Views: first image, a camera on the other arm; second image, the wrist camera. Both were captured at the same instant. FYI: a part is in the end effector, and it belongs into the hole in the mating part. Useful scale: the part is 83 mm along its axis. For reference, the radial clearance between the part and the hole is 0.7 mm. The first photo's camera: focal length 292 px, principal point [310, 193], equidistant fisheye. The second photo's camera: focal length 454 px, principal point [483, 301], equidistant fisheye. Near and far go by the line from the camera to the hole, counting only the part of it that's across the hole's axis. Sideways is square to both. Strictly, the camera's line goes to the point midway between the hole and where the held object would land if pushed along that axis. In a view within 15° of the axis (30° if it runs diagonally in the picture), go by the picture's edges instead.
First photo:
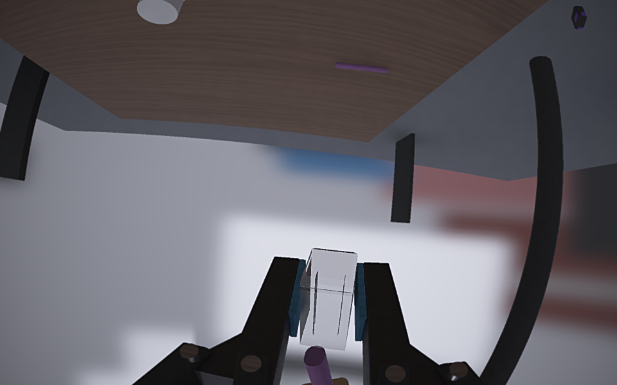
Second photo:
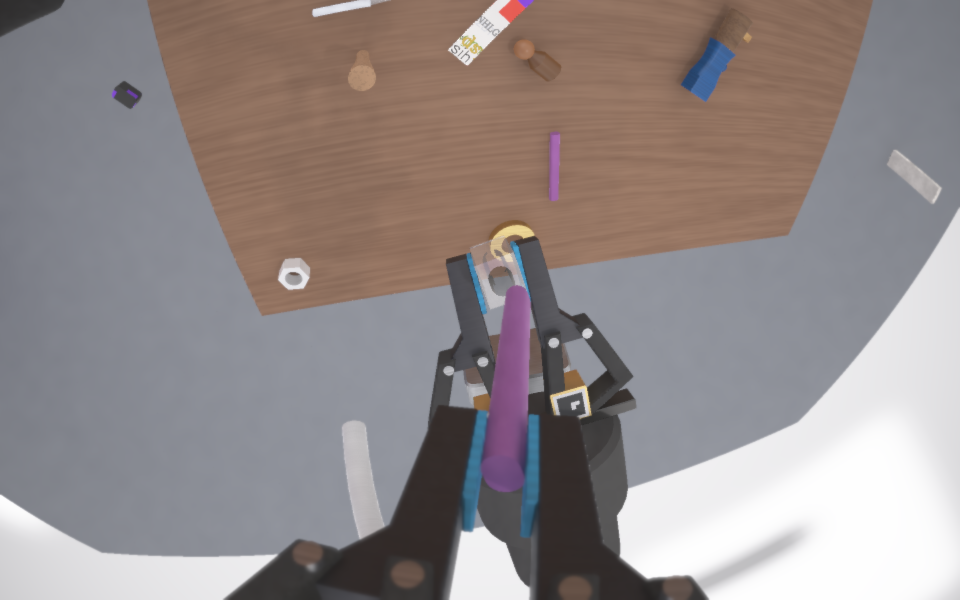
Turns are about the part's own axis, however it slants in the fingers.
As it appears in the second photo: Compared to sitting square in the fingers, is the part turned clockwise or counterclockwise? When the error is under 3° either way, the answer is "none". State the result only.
counterclockwise
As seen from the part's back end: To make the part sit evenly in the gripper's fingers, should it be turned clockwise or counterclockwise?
clockwise
